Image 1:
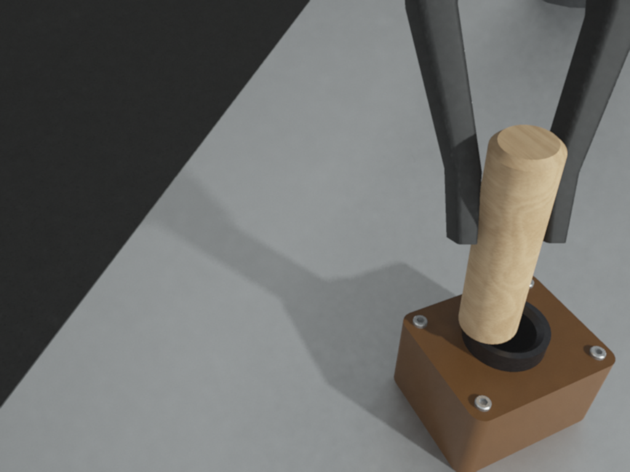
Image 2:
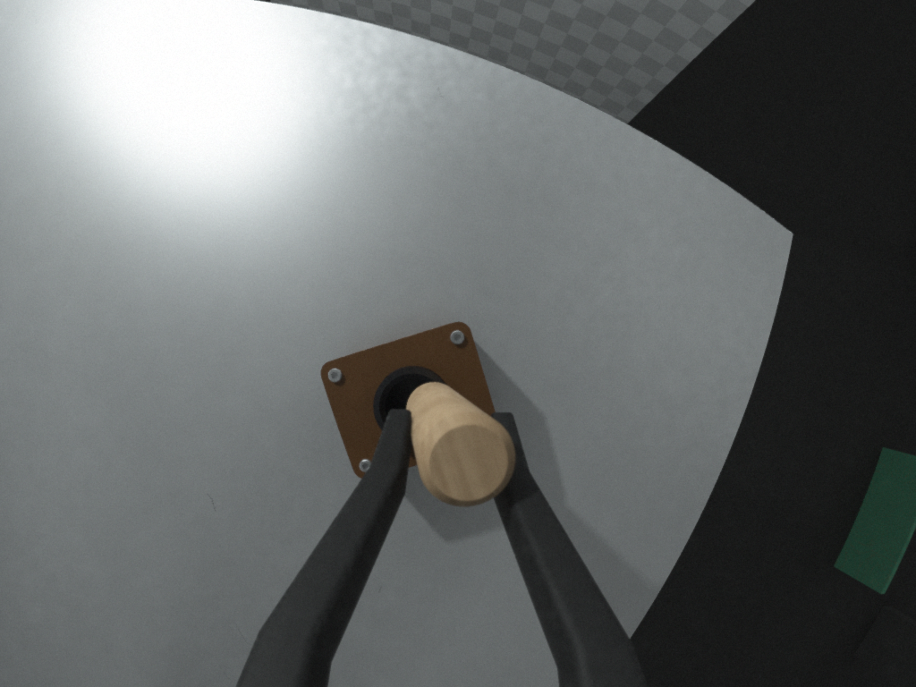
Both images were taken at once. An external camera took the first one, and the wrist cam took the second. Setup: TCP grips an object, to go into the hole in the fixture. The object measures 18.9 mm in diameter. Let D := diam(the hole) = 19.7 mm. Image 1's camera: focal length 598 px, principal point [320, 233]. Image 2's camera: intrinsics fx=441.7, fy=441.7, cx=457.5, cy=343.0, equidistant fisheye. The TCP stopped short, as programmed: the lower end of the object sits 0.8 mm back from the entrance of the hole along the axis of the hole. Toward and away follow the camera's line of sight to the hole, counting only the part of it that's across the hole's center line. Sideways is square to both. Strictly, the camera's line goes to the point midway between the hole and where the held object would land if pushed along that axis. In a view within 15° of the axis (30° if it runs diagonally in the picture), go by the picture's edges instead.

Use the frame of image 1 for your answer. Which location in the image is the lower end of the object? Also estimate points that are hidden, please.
[487, 324]

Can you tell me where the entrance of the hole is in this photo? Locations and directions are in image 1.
[507, 324]

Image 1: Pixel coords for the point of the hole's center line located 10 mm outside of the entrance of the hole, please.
[514, 304]

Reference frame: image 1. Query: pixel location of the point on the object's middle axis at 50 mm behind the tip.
[513, 210]

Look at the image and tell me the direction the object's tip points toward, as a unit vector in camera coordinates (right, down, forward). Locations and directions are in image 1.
[0.05, 0.72, 0.69]

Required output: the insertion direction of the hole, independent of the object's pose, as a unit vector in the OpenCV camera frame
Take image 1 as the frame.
[-0.02, 0.76, 0.65]

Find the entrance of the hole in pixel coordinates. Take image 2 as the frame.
[412, 407]

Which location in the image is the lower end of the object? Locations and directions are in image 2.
[433, 408]

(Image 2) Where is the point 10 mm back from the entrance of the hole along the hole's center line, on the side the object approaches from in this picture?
[411, 412]

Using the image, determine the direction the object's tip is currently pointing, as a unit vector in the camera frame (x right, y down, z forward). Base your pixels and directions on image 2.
[-0.15, 0.00, 0.99]

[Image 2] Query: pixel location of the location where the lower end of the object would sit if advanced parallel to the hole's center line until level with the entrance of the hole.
[433, 408]

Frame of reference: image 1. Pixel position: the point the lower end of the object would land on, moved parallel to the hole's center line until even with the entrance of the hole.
[486, 325]

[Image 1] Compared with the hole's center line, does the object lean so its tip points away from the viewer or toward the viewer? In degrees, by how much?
away, 4.3 deg

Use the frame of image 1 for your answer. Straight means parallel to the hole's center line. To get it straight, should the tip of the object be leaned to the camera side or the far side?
Lean it 4.3° to the camera side.

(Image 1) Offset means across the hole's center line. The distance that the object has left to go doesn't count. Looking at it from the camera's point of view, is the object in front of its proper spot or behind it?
front

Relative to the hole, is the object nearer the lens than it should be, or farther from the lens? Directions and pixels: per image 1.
Nearer

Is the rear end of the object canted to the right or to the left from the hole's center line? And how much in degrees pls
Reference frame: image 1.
left, 2.5 deg

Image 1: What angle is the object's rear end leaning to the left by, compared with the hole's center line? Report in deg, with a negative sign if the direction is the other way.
2.5

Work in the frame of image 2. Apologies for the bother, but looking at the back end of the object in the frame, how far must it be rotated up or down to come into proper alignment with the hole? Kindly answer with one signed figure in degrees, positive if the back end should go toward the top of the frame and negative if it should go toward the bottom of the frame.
-2.2°

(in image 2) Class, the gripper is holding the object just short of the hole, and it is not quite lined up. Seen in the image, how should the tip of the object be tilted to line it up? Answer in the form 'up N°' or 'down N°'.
up 2.2°
